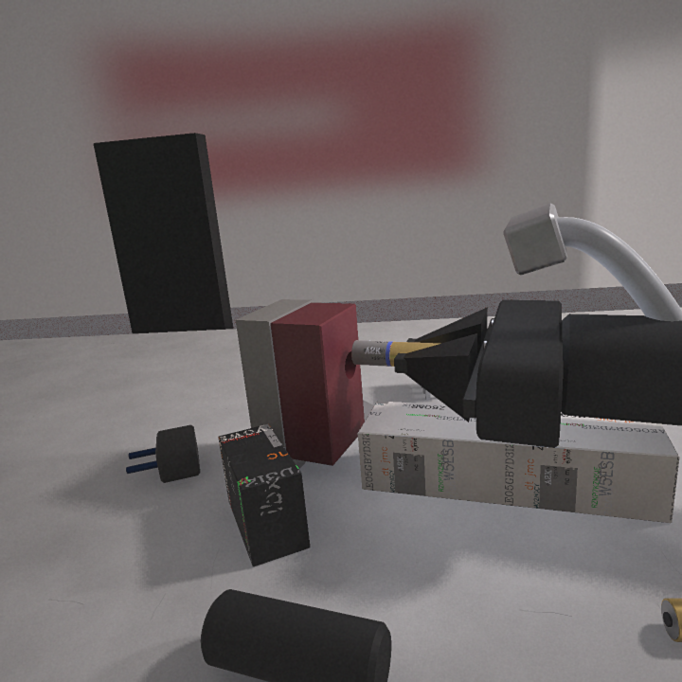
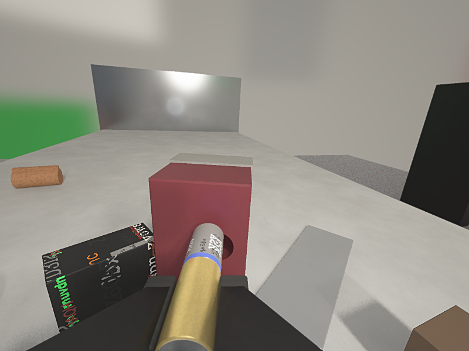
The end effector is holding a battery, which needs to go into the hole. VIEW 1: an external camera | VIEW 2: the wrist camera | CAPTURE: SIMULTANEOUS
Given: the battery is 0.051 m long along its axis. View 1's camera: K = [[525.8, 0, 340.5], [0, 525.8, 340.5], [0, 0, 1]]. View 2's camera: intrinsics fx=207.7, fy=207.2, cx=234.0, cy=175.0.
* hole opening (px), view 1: x=350, y=365
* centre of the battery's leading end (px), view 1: x=355, y=352
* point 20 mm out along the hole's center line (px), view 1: x=381, y=367
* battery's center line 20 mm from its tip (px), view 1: x=388, y=353
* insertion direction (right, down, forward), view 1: [-0.90, -0.05, 0.42]
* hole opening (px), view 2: x=217, y=246
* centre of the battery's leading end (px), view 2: x=208, y=236
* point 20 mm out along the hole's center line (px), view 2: x=210, y=277
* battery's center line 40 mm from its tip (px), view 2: x=192, y=318
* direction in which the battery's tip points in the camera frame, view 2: [0.00, -0.31, 0.95]
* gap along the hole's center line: 5.4 mm
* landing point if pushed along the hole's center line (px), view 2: x=210, y=229
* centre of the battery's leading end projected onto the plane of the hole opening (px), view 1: x=346, y=351

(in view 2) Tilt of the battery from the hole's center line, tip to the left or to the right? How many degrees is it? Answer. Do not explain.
left, 3.3°

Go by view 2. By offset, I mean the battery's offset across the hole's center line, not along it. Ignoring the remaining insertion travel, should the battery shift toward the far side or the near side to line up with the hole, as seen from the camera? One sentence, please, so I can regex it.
It should shift toward the far side.

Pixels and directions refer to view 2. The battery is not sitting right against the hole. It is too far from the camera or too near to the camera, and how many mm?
Too near to the camera, by 8.8 mm.

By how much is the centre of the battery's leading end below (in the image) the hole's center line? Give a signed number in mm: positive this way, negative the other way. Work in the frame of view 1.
-7.8

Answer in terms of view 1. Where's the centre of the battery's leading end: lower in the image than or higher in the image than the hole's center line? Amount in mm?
higher, 7.8 mm

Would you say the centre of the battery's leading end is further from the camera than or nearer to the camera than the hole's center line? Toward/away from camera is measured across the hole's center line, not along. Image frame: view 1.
nearer

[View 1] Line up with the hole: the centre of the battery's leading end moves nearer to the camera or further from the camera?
further

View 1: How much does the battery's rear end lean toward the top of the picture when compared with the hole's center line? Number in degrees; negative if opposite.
1.1
